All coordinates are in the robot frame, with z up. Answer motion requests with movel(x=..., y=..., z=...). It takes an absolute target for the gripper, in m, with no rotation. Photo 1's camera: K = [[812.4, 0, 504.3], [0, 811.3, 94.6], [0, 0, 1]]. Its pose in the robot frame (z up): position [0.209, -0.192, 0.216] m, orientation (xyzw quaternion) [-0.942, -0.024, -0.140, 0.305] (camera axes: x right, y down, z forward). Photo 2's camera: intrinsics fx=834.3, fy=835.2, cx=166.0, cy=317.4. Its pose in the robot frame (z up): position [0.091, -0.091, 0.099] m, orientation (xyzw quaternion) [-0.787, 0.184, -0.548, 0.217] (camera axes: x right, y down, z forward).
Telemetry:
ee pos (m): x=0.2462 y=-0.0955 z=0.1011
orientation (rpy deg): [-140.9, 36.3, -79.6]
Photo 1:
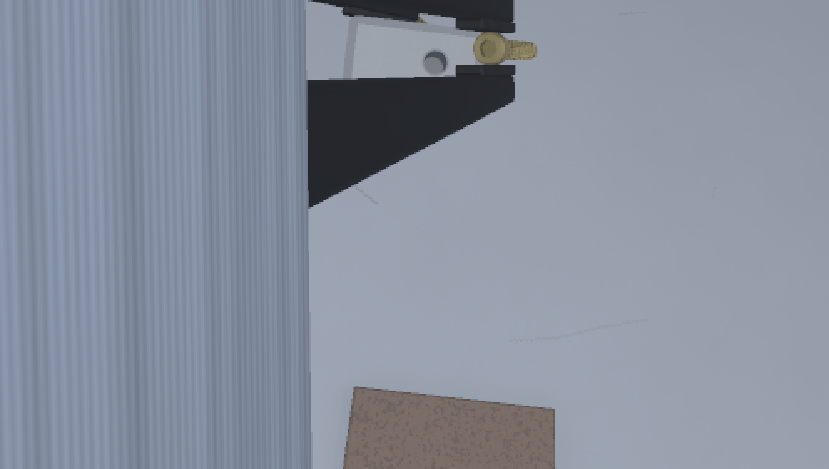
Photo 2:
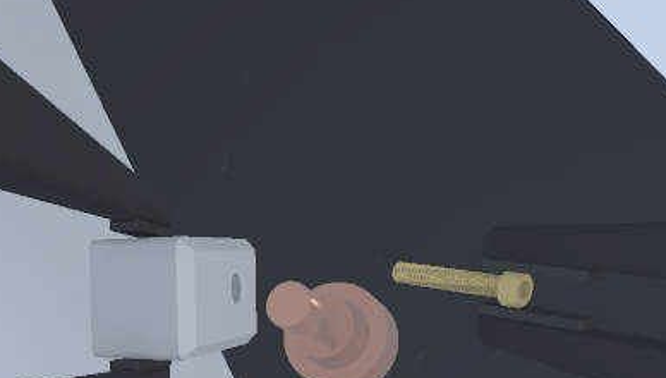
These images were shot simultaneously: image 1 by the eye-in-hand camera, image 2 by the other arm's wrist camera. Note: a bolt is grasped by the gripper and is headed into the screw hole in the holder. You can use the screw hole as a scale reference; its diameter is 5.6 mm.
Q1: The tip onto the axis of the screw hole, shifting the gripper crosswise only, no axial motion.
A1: movel(x=0.2281, y=-0.0965, z=0.0978)
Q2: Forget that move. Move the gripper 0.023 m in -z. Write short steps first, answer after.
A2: Now at x=0.2462 y=-0.0955 z=0.1011
Move by x=0.0000 y=0.0000 z=-0.0230
x: 0.2462 + 0.0000 = 0.2462
y: -0.0955 + 0.0000 = -0.0955
z: 0.1011 - 0.0230 = 0.0781
Answer: movel(x=0.2462, y=-0.0955, z=0.0781)
